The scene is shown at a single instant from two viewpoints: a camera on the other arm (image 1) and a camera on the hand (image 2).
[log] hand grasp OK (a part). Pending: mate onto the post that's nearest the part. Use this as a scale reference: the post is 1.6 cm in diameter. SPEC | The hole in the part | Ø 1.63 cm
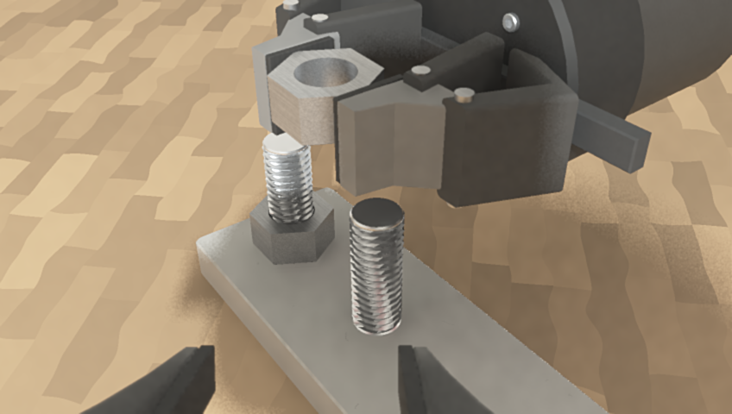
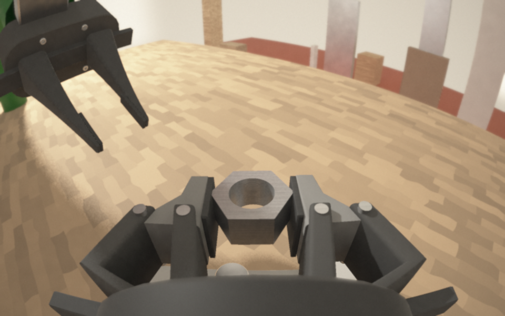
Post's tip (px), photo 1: [376, 212]
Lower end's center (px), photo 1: [328, 118]
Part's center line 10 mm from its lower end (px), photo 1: [326, 84]
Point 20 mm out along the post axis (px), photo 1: [376, 151]
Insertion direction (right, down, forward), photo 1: [0.01, 0.81, 0.58]
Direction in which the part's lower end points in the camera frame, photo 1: [0.02, 0.80, 0.61]
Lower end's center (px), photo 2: [252, 219]
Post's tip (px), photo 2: [231, 276]
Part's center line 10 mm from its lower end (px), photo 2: [252, 200]
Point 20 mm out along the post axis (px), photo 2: [228, 251]
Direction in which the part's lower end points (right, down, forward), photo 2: [0.03, 0.83, 0.55]
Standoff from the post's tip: 29.0 mm
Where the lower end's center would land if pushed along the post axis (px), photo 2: [253, 260]
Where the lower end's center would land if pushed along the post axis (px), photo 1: [332, 207]

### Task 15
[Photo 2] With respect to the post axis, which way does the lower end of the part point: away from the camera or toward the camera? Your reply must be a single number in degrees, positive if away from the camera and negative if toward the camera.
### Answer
-1.4

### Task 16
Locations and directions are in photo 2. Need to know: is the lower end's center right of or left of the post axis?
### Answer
Right

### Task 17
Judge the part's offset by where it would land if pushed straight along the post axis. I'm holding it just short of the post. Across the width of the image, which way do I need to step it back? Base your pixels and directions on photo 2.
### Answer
To the left.

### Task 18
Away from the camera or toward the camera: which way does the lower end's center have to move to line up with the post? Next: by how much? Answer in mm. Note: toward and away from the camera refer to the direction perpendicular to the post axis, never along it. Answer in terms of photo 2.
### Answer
8.1 mm toward

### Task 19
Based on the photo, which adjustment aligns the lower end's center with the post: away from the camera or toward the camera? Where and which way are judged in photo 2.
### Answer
Toward

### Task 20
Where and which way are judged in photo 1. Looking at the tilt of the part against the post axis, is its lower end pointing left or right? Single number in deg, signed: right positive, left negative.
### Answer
0.4

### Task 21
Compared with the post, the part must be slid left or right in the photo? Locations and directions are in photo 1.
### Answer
Right
